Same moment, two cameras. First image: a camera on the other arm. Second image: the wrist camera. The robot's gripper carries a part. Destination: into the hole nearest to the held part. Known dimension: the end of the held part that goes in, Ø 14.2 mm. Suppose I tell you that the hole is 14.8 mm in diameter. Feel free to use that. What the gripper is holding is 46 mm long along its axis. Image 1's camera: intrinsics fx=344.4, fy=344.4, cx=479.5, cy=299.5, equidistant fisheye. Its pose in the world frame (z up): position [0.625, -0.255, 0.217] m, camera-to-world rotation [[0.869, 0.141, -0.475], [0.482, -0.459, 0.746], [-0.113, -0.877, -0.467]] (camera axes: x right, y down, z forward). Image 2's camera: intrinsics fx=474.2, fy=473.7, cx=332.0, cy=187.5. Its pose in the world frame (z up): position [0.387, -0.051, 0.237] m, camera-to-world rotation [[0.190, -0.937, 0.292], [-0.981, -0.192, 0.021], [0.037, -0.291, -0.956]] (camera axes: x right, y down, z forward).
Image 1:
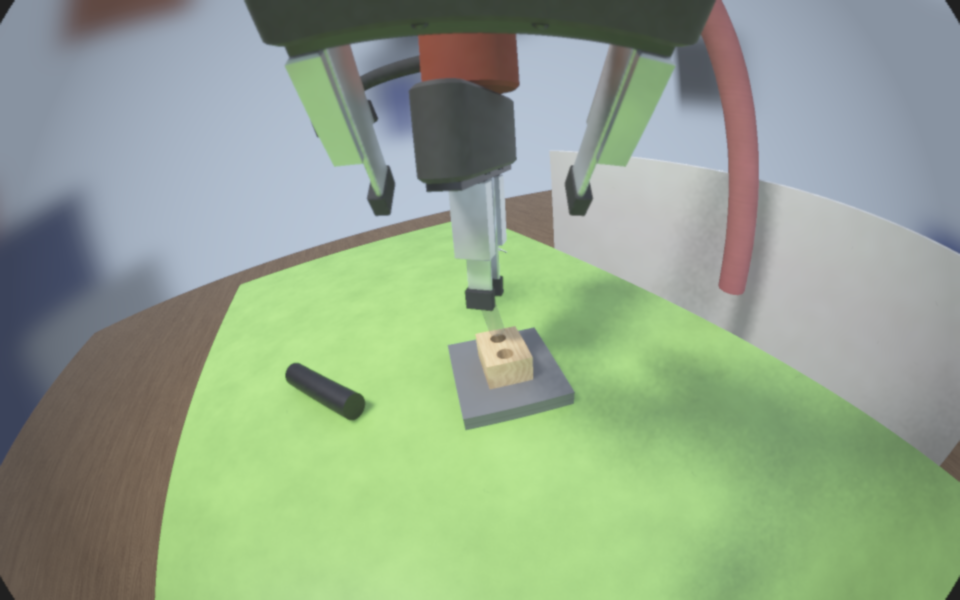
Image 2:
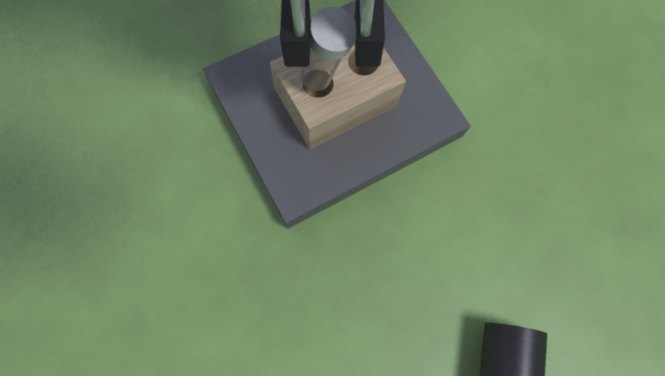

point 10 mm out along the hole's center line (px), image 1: x=497, y=329
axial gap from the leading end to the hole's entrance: 0.68 cm
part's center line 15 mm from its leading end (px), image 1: x=492, y=318
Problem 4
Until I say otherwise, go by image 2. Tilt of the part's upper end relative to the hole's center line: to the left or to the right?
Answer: right
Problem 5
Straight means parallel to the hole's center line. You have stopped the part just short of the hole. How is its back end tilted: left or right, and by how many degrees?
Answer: Right, 8°
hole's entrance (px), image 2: x=317, y=83
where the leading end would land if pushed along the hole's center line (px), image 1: x=498, y=337
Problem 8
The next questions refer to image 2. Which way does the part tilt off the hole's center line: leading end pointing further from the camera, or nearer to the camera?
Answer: further
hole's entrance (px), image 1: x=498, y=338
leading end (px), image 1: x=497, y=331
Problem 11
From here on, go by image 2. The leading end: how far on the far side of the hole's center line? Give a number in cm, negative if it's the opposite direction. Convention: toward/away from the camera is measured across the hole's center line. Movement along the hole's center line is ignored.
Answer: -0.04
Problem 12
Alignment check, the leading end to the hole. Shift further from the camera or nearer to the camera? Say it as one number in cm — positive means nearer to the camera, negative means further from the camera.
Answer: -0.04
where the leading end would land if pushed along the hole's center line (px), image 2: x=315, y=84
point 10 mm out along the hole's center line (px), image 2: x=318, y=72
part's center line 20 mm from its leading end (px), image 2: x=322, y=58
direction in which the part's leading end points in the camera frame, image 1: [0.30, 0.80, 0.53]
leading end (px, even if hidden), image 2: x=315, y=76
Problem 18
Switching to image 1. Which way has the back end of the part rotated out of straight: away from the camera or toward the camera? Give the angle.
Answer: Toward the camera, 5°
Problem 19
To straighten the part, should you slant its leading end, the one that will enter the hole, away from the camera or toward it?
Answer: toward
